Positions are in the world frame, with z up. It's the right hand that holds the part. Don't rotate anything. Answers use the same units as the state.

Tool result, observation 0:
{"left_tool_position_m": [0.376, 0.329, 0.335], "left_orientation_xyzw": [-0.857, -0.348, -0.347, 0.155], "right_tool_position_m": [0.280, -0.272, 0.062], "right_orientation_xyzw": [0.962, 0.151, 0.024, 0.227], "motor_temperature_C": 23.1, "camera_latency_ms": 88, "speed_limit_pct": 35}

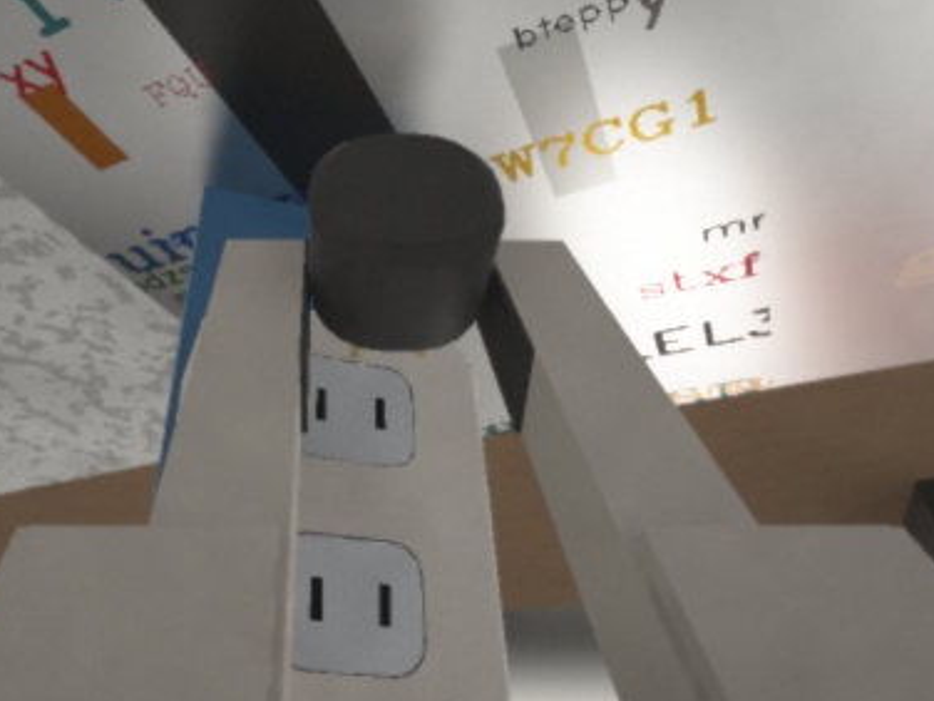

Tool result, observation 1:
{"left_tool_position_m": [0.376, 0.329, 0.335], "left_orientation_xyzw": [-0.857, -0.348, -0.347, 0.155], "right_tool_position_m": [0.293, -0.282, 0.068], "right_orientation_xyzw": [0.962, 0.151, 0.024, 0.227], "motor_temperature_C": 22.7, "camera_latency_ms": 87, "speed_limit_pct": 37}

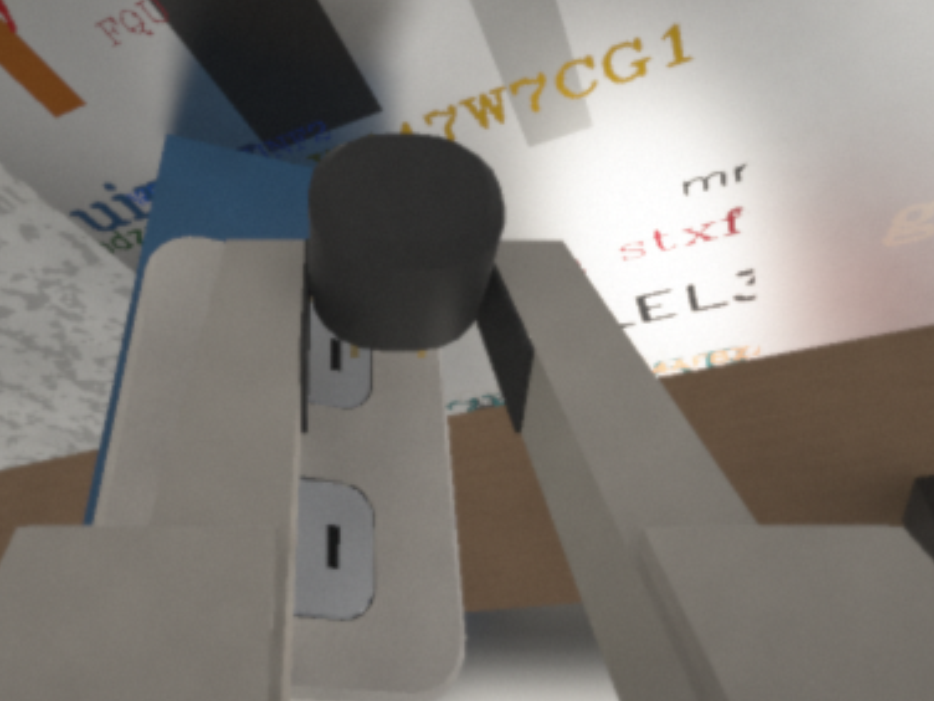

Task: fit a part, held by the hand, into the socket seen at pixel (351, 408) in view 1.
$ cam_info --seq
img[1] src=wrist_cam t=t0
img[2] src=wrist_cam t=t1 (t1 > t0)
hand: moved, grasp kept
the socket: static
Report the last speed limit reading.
37%

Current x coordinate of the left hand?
0.376 m
